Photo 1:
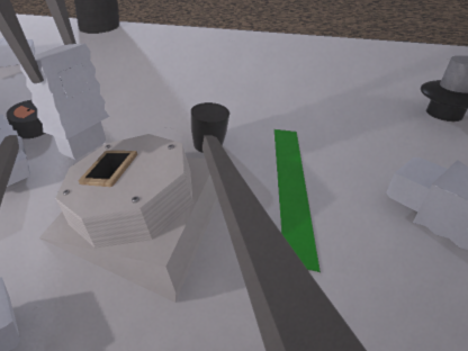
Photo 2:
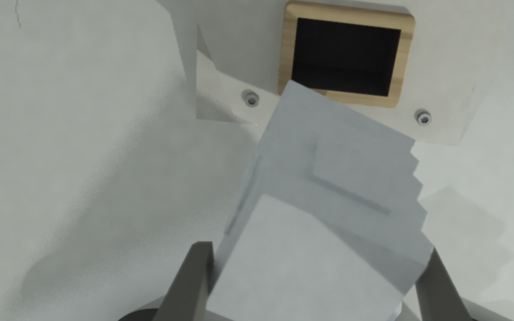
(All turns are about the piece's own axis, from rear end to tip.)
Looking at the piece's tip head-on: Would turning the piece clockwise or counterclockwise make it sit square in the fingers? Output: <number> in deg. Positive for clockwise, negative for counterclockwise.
25.4
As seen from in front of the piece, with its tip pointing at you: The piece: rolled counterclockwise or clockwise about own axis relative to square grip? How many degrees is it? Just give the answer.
25.4° counterclockwise
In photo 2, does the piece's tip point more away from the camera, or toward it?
away
